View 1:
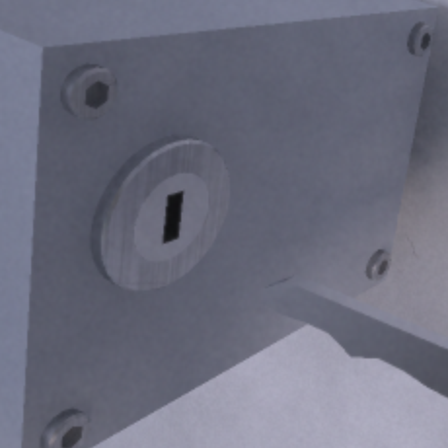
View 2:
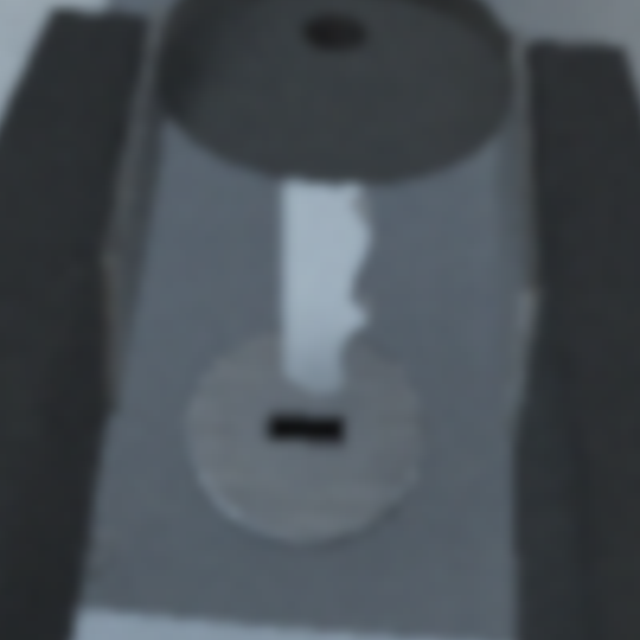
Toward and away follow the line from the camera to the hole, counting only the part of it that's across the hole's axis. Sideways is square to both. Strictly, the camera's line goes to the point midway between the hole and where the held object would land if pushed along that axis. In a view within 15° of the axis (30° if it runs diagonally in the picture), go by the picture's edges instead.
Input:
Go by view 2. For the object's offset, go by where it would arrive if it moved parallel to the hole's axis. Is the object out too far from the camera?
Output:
No
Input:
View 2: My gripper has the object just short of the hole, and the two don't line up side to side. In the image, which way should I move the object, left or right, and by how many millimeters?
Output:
Left, 1.4 mm
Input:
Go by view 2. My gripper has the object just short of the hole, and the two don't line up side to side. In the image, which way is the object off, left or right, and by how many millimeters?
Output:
Right, 1.4 mm
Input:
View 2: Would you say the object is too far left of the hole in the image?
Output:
No
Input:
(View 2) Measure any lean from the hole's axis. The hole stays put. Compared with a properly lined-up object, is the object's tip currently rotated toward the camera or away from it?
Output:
The tip is rotated 2° toward the camera.
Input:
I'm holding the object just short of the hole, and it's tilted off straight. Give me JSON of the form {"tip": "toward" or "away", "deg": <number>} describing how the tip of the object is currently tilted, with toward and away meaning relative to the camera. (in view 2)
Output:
{"tip": "toward", "deg": 2}
